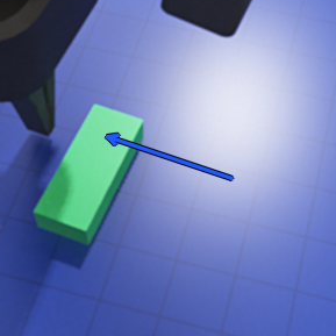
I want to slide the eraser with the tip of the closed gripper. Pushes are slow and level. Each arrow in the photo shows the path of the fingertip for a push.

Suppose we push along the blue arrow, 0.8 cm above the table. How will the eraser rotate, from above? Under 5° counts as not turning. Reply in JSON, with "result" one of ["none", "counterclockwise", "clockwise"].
{"result": "counterclockwise"}
